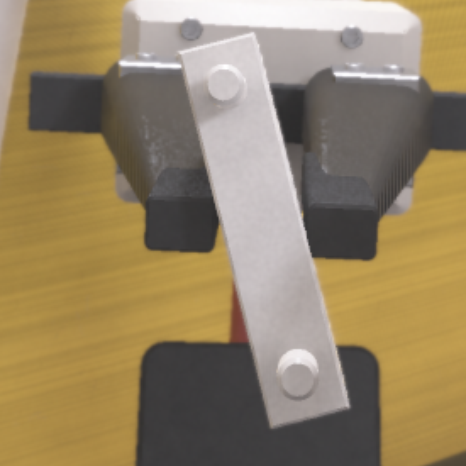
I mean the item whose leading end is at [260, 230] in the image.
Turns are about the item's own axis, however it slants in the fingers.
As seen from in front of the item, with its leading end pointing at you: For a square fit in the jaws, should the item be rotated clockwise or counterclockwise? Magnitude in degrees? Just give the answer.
clockwise, 17°
